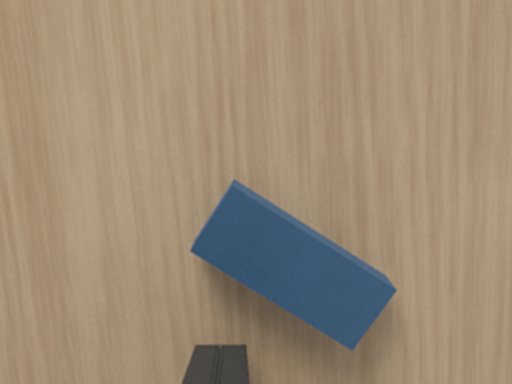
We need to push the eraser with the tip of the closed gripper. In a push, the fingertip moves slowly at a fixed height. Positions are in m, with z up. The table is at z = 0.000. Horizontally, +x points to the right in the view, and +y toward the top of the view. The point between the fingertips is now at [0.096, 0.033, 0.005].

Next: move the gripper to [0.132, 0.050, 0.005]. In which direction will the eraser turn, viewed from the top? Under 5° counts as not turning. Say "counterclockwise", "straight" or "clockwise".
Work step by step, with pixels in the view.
The push goes from [221, 365] to [349, 309].
In the view, it goes mostly right.
The center of mass is at [292, 263].
The push's line passes below the center of mass.
Pushing right, below the center of mass, turns it counterclockwise.
Answer: counterclockwise
